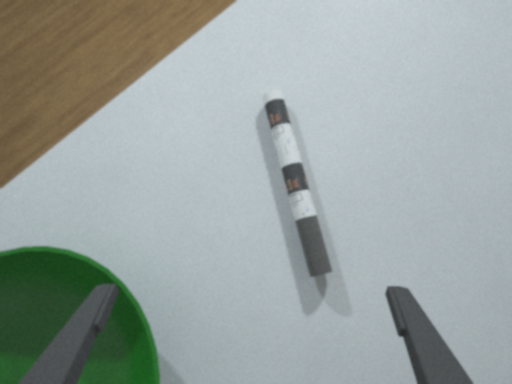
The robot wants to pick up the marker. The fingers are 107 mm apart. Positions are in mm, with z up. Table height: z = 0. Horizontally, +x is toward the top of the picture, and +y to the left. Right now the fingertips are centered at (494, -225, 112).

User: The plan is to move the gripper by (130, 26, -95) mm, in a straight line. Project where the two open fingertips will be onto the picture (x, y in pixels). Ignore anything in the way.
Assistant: (154, 105) and (295, 102)

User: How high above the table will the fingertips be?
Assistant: 18 mm

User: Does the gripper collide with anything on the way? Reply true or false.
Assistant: false
